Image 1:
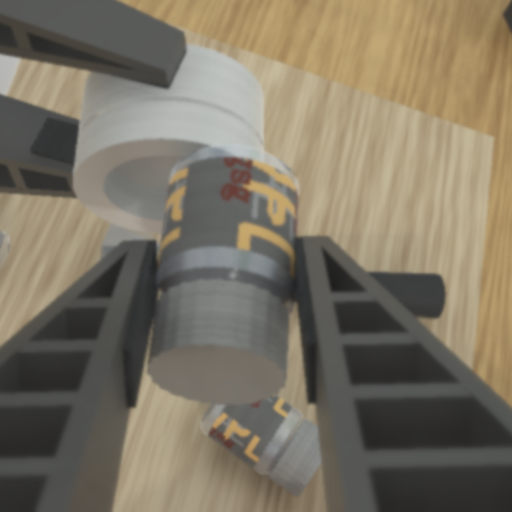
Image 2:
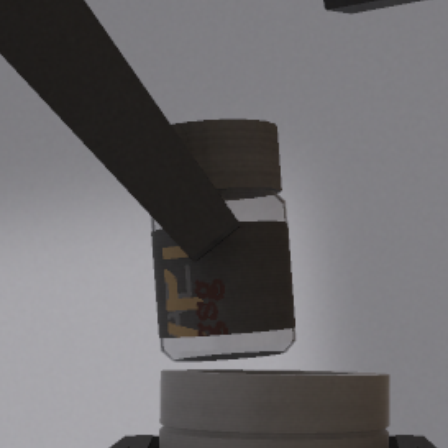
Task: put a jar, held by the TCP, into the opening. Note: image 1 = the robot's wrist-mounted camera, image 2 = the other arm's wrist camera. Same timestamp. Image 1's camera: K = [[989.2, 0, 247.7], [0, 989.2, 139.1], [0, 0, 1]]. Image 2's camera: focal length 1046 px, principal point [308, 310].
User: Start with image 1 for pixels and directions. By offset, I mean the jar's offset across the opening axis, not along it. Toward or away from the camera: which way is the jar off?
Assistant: Toward the camera
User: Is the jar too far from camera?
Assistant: No
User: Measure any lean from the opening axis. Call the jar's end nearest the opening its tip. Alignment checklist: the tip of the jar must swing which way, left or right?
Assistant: left
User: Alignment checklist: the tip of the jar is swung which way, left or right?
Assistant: right
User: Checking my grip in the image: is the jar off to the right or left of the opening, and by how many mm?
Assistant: Right, 13 mm
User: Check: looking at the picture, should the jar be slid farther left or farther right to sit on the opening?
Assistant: Farther left
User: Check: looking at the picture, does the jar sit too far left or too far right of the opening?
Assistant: Too far right
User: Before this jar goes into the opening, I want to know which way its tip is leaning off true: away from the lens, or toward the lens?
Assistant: Away from the lens
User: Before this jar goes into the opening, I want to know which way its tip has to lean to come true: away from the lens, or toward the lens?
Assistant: Toward the lens
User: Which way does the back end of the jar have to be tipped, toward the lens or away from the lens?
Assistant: Away from the lens
